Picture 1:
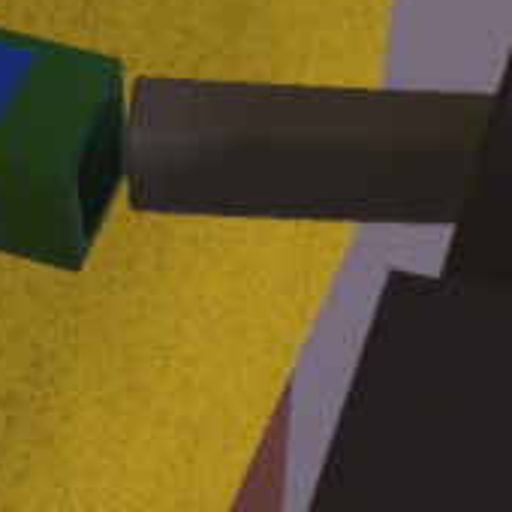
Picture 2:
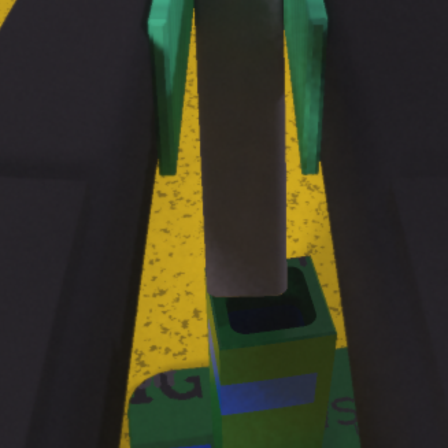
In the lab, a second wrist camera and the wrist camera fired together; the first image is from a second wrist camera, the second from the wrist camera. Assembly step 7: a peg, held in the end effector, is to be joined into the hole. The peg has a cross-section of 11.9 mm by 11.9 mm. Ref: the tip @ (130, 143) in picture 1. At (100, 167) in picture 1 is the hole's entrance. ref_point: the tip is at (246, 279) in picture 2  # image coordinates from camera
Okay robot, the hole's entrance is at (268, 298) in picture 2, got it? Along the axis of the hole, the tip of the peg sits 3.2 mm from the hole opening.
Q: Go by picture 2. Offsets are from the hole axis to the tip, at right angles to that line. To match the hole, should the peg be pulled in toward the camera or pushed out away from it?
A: Pulled in
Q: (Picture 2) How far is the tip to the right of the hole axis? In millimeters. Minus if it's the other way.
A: -3
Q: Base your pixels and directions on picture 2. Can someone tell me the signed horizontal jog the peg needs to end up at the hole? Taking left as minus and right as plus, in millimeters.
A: +3 mm
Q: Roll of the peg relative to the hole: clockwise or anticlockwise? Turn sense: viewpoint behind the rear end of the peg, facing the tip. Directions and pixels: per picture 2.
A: clockwise
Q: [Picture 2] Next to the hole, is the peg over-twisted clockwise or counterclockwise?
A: clockwise
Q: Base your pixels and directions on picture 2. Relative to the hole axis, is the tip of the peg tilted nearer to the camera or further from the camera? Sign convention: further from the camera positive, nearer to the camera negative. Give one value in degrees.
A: -15.5
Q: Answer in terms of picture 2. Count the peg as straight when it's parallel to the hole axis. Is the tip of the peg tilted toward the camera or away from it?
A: toward
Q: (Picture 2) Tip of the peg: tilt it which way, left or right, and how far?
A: 1.7° to the left
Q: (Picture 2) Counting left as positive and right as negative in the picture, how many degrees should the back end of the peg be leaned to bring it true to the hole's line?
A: -1.7°
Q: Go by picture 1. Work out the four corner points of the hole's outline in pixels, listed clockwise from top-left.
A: (117, 86), (123, 167), (85, 247), (75, 166)
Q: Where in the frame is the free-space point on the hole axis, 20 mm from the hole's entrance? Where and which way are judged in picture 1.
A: (267, 208)
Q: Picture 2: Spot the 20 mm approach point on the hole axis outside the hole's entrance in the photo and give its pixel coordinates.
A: (270, 204)
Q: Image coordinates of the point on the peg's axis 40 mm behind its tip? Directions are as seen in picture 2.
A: (239, 28)
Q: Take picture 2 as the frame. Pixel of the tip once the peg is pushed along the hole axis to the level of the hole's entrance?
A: (246, 292)
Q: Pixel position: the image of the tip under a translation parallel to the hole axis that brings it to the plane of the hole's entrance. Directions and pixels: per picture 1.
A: (104, 136)
